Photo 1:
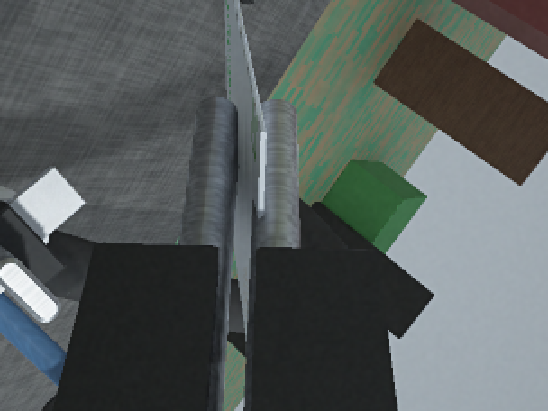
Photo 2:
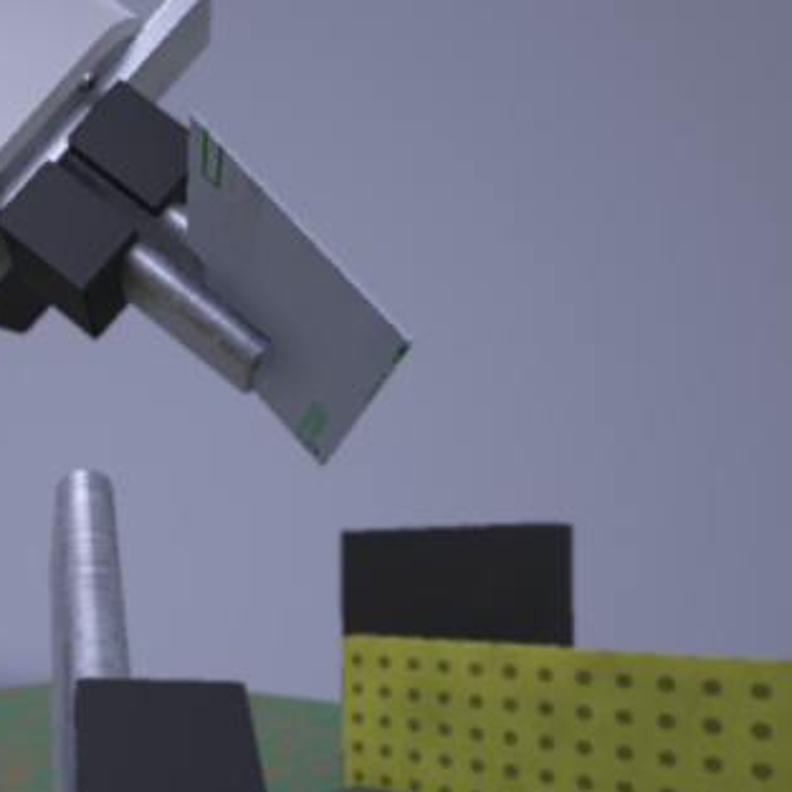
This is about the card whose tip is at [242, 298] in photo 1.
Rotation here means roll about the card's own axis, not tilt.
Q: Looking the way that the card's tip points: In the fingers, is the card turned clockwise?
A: No
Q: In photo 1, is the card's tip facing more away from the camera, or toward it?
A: Away
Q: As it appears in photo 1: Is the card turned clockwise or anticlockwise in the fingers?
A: Anticlockwise
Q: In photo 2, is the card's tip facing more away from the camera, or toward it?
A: Toward
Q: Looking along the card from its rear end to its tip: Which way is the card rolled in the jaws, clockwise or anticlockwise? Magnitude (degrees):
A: Anticlockwise, 9°
